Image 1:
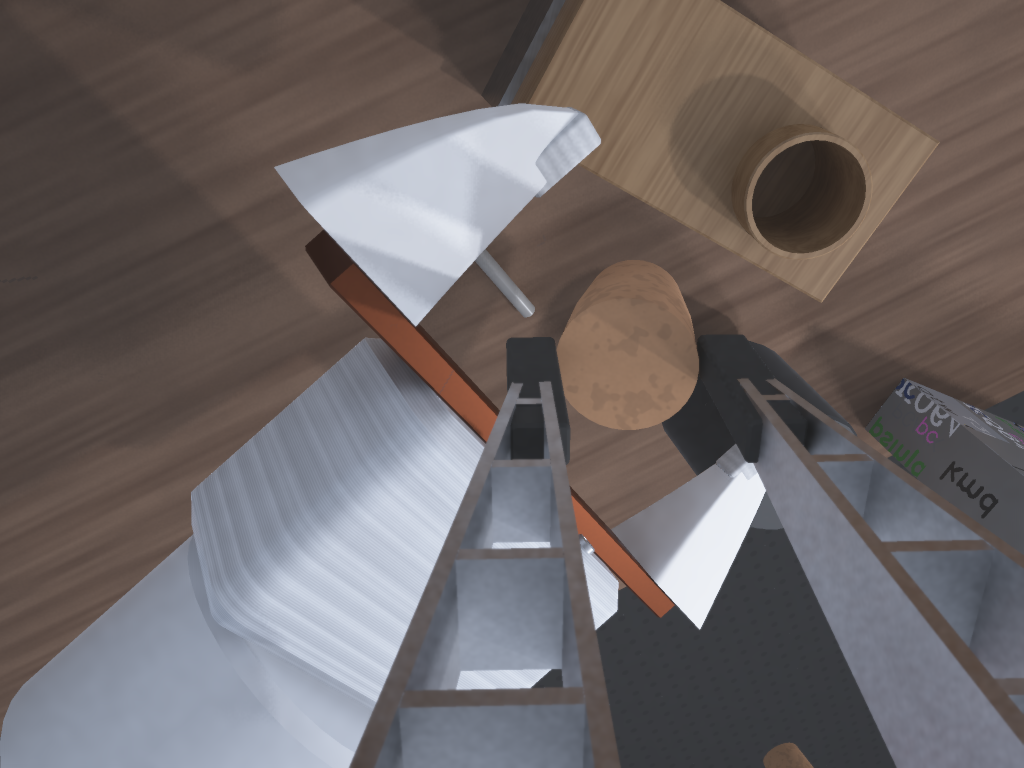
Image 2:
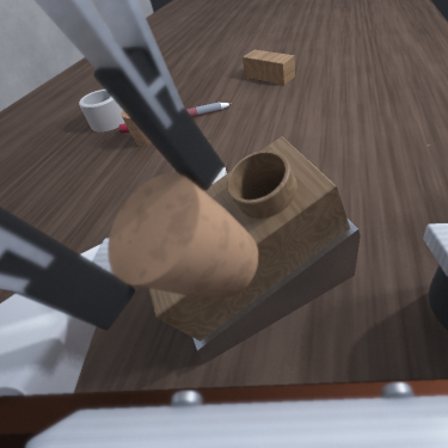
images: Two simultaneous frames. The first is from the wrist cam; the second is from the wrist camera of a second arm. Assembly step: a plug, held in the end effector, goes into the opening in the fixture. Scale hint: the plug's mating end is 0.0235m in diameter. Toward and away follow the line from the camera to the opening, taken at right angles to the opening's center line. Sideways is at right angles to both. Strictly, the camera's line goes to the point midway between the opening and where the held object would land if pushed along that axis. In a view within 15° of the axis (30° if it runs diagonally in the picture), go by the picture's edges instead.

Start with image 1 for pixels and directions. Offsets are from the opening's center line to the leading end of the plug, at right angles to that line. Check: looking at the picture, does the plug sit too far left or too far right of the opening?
Too far left

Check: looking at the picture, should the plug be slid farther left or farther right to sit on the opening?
Farther right

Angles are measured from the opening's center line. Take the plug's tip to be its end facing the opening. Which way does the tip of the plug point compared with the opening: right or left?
Right

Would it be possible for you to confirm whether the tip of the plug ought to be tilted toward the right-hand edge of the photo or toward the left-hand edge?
It ought to be tilted toward the left-hand edge.

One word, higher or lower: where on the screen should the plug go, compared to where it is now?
higher

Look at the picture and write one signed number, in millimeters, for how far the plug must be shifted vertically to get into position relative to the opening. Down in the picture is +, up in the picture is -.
-19.2 mm

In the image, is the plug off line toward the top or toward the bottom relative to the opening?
Toward the bottom
